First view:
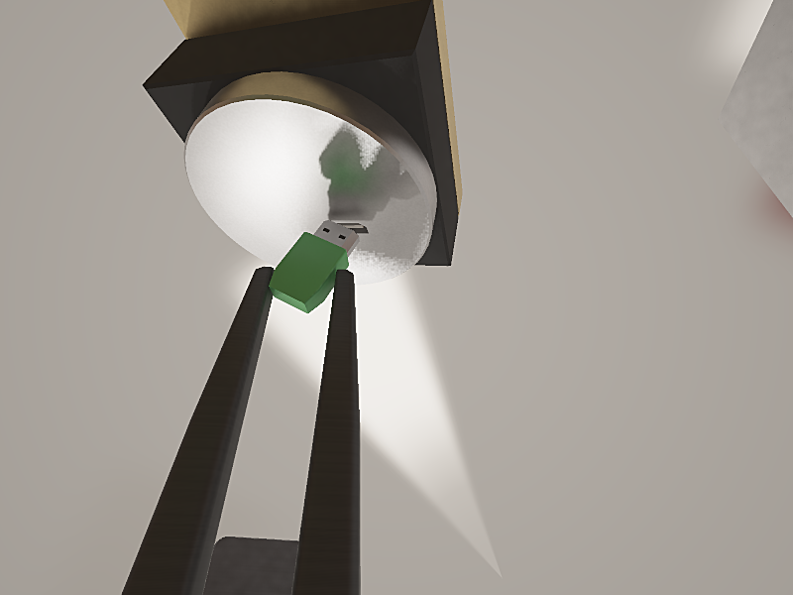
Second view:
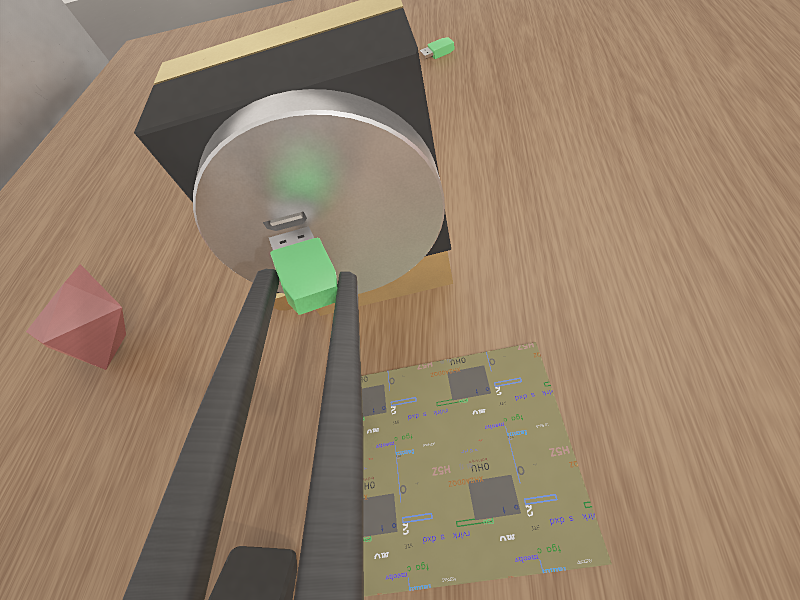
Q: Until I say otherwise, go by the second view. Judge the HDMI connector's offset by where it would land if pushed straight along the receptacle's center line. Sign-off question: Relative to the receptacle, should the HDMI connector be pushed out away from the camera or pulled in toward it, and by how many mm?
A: In toward the camera, 3 mm

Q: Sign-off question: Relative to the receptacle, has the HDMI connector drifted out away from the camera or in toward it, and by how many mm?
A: Out away from the camera, 3 mm

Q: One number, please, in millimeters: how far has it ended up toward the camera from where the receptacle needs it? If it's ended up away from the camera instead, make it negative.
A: -3 mm

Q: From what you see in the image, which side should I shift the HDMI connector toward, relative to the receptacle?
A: The left

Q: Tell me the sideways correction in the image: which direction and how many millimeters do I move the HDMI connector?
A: Left, 1 mm

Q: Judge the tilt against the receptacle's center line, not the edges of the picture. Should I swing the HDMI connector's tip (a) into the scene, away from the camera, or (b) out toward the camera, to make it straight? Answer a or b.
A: b

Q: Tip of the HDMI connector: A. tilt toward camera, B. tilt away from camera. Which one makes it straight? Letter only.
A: A

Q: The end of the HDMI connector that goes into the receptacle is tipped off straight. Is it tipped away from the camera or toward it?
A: away

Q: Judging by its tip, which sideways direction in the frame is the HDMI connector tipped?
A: Left

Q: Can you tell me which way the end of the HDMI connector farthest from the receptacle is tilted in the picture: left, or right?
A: Right

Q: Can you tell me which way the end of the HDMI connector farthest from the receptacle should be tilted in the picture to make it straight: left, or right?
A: Left

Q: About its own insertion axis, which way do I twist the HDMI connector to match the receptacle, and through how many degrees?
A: Counterclockwise, through 13 degrees.

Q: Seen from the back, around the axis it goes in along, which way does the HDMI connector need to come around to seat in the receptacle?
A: Counterclockwise
